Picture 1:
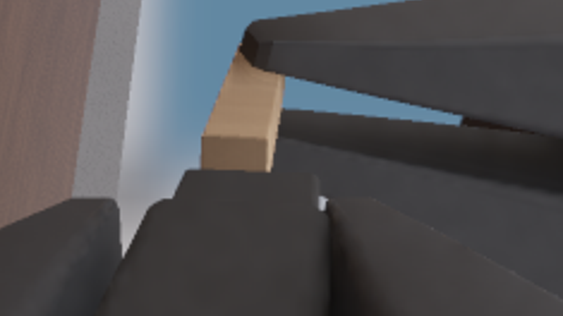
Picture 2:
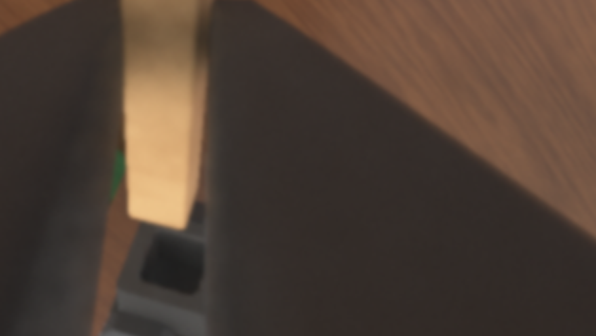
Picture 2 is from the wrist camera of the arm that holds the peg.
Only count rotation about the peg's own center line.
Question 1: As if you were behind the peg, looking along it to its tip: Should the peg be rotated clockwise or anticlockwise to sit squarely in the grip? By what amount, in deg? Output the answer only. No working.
13.2° anticlockwise
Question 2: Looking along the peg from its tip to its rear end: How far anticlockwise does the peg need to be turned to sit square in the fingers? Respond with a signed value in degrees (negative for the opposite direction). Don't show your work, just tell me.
-13.2
